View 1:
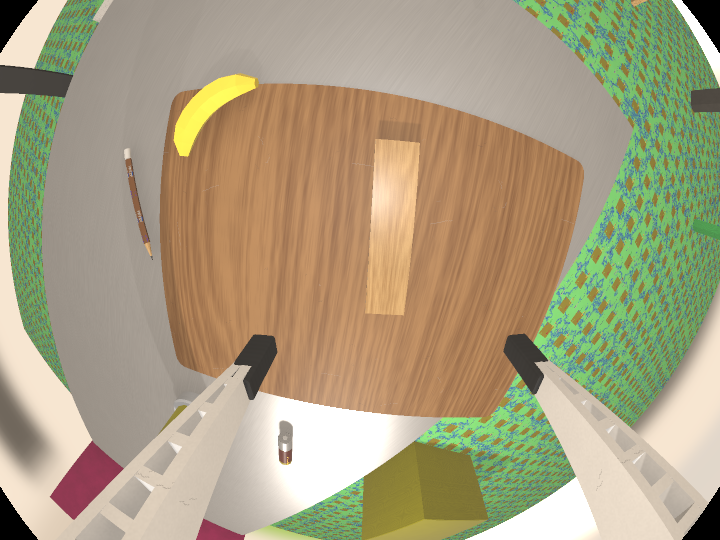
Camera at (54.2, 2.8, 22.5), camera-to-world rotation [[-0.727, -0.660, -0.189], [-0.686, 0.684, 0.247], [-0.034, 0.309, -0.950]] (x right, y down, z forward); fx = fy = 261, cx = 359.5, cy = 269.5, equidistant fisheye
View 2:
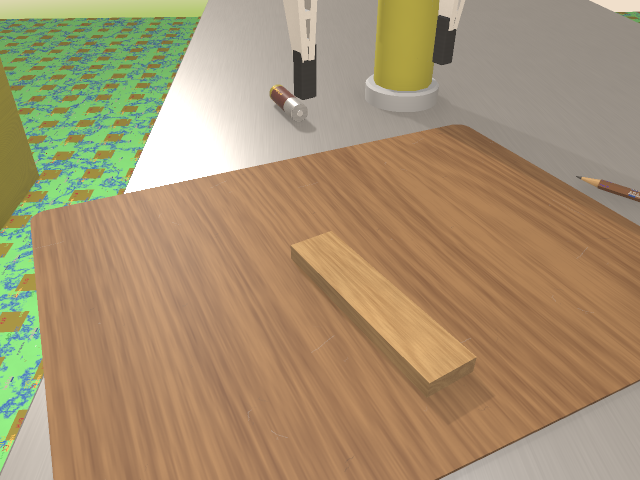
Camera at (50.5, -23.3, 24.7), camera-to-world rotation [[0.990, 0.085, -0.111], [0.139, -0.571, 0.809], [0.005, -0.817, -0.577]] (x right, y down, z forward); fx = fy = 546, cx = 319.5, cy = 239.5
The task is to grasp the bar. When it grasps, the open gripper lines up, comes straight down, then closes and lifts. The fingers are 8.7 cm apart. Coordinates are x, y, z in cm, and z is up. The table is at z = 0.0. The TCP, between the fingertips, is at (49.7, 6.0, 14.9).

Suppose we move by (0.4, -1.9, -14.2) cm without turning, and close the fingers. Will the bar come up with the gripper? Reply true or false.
true

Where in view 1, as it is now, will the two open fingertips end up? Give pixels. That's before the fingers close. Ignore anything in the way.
(340, 232) and (441, 234)
